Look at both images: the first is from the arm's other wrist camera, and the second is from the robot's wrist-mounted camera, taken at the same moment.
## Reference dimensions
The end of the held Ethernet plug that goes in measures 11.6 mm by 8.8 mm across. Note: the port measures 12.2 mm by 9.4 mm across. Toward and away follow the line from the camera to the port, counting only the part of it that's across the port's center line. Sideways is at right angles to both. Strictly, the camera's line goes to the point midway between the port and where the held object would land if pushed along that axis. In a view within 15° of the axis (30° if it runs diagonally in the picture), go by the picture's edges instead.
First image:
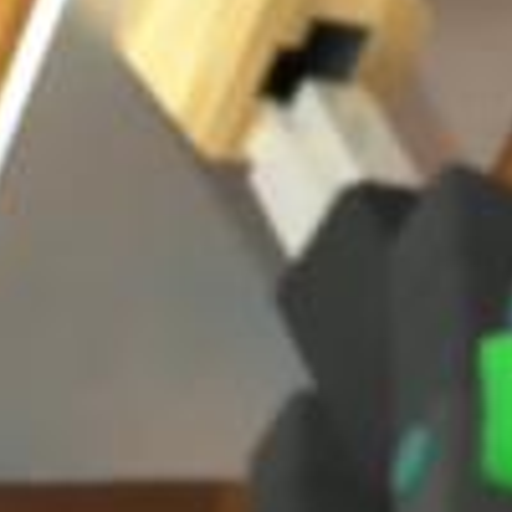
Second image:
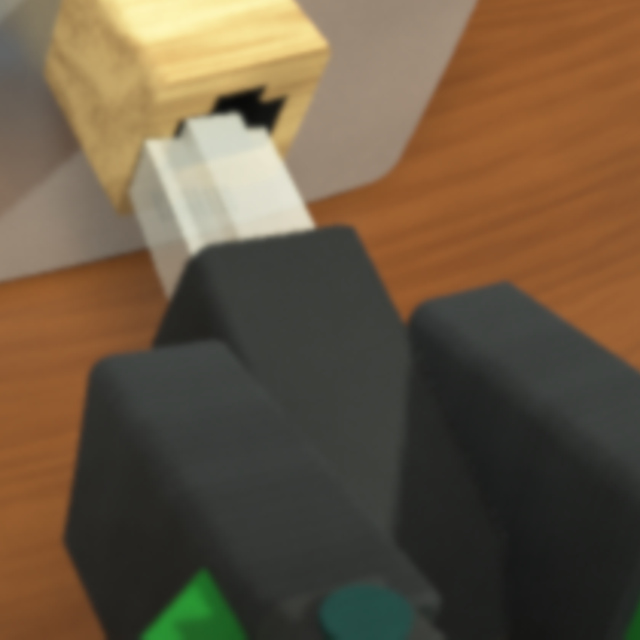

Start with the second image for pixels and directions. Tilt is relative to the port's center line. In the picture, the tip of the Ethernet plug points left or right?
right

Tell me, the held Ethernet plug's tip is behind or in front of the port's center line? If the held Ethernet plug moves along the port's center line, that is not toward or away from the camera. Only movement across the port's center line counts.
in front

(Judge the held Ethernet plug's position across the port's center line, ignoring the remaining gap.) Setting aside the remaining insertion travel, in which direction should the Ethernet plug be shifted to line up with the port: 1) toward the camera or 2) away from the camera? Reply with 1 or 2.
2

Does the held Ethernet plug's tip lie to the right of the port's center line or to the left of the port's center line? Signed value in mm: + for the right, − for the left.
-3

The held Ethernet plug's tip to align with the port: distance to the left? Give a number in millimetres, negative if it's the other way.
-3

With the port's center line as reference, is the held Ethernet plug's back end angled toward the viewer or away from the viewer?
toward

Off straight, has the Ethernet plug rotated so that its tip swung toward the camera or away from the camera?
Away from the camera

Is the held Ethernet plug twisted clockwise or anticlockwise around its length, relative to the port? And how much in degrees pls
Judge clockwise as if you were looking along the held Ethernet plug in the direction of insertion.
0 deg

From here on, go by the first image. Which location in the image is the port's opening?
(317, 78)

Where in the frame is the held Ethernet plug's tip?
(307, 131)

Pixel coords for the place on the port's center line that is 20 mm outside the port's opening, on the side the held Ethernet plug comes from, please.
(428, 203)

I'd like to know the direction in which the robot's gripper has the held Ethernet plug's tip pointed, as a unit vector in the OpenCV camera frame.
[-0.37, -0.73, 0.58]

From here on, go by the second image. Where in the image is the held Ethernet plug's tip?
(196, 159)

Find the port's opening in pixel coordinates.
(224, 134)

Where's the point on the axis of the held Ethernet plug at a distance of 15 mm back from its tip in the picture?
(251, 286)

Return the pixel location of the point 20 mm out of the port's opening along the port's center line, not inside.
(328, 300)

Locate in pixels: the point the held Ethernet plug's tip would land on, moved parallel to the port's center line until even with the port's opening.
(185, 142)

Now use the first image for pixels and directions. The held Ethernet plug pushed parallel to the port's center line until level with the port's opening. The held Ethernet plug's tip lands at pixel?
(296, 118)

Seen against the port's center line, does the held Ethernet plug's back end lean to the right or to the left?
left

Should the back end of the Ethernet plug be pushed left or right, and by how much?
Right, 9°
